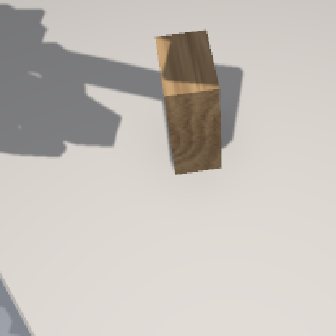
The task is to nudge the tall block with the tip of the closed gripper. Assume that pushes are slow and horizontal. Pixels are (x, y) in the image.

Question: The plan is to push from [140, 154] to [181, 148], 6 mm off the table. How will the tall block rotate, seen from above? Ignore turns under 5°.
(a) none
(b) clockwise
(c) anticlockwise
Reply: c
